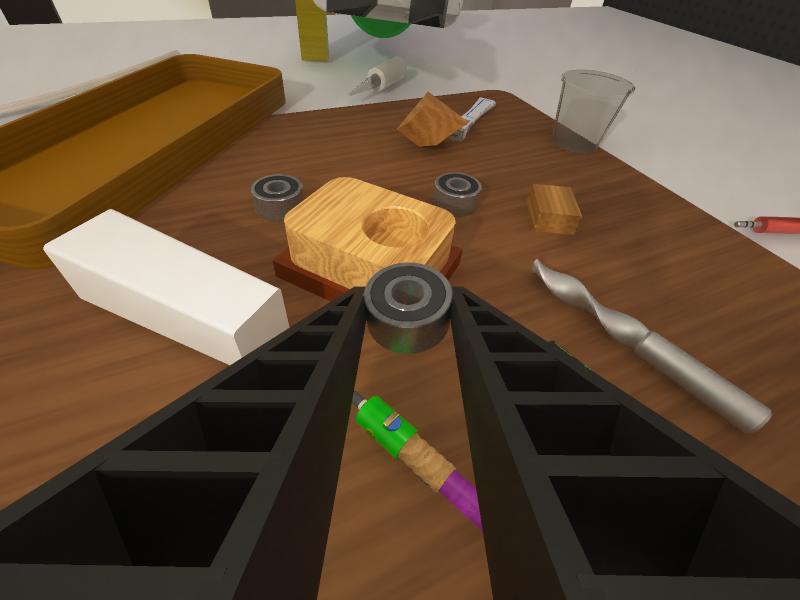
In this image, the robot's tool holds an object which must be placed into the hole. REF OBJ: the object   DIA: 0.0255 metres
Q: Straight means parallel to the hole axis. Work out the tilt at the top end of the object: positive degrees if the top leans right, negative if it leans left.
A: -4°

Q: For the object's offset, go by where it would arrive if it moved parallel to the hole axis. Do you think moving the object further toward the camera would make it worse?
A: Yes

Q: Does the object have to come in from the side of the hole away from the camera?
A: No

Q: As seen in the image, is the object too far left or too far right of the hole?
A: Too far right

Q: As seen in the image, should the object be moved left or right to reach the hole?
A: Left

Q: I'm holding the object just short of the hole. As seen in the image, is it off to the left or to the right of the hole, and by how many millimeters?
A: To the right, 7.0 mm
